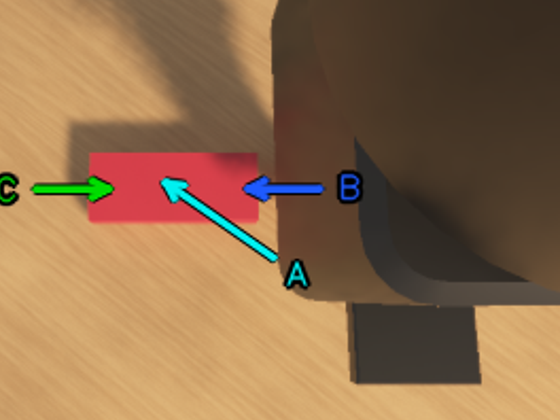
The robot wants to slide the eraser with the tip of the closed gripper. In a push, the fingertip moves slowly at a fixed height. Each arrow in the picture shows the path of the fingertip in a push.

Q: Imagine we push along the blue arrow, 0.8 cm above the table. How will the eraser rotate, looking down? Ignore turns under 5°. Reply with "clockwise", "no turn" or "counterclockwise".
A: no turn
